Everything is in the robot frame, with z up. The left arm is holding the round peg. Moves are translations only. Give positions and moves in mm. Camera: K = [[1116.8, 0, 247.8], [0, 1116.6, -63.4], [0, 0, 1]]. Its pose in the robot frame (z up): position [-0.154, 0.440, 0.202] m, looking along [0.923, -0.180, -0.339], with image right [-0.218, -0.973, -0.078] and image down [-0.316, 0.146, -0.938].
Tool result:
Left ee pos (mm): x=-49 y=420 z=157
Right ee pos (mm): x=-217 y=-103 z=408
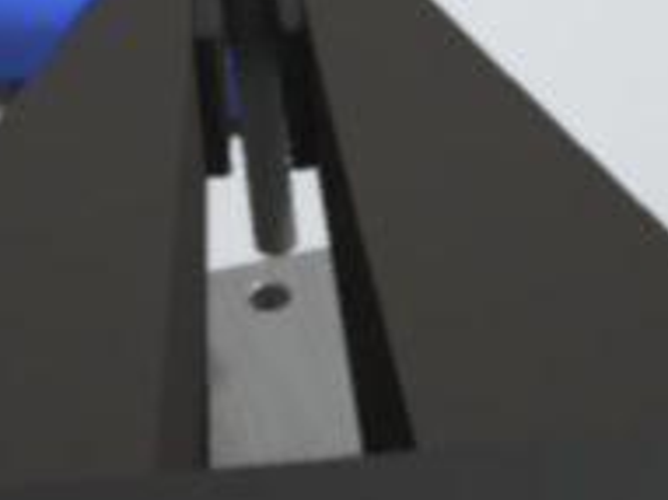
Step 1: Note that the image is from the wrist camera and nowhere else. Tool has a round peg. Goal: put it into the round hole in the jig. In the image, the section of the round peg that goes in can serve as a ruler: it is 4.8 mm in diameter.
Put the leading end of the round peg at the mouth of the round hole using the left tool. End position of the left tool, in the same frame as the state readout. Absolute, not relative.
x=-38 y=419 z=142
